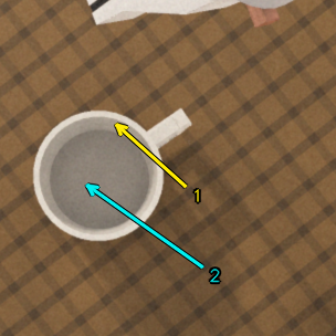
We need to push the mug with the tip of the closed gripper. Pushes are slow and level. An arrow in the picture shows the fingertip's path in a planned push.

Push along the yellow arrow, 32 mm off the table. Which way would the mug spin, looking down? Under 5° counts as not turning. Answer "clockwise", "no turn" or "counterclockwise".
counterclockwise
